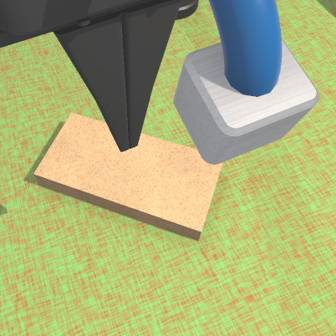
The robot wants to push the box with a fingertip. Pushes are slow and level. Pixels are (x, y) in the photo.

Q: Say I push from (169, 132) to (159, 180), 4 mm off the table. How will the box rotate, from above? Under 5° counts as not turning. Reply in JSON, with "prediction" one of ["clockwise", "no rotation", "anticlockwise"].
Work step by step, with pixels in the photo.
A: In the photo, it goes mostly down.
The center of mass is at (130, 171).
The push's line passes right of the center of mass.
Pushing down, right of the center of mass, turns it clockwise.
Answer: {"prediction": "clockwise"}
